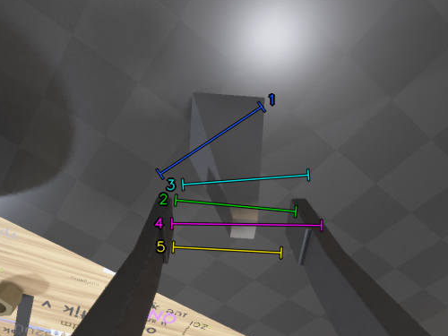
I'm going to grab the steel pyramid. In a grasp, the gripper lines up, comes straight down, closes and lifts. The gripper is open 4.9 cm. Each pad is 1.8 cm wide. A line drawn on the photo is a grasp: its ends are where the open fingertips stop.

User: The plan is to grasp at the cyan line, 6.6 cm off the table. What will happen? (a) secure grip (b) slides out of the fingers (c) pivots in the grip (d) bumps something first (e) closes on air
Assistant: a
